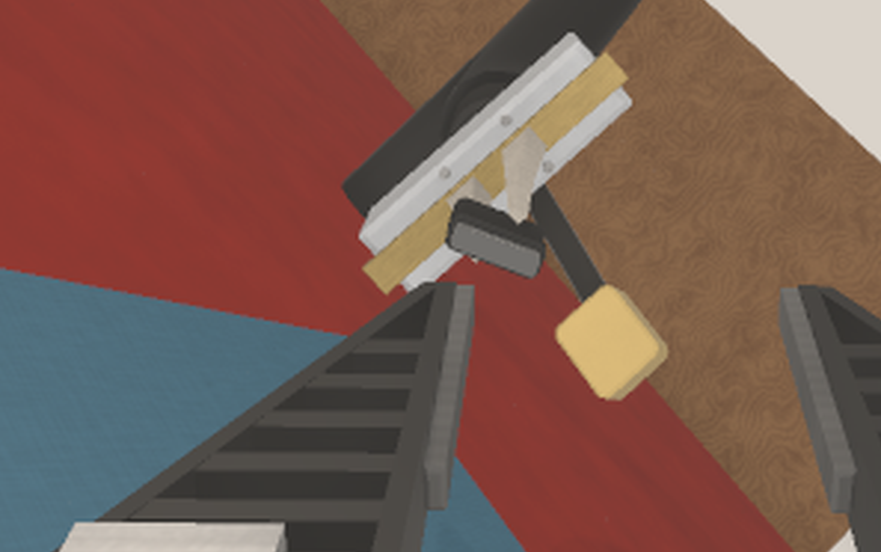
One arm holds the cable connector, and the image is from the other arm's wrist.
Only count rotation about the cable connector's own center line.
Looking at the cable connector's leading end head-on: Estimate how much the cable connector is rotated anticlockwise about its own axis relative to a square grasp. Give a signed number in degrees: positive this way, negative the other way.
27
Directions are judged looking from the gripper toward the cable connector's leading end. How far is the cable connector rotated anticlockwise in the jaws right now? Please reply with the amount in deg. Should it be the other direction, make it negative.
-27
